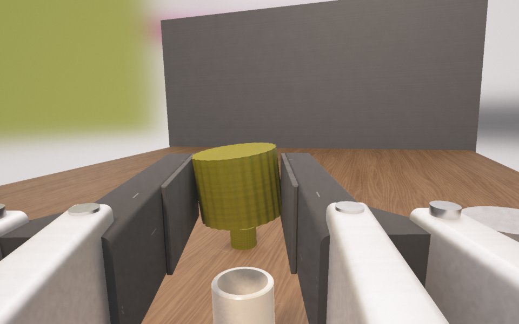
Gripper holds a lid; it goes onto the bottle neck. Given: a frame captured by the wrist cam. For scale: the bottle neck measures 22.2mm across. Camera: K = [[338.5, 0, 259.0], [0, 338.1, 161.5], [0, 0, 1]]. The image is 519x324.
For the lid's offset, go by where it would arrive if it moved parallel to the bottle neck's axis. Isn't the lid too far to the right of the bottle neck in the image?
Yes

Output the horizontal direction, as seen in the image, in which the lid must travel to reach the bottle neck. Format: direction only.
left

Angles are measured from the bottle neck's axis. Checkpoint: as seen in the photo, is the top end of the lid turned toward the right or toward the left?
left

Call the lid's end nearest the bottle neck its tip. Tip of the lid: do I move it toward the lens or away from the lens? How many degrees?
Toward the lens, 2.0°

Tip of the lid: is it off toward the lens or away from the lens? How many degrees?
Away from the lens, 2.0°

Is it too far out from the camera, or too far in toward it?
Too far in toward the camera, 1.4 mm.

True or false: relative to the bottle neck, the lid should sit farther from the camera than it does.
True

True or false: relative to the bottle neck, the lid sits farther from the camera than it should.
False
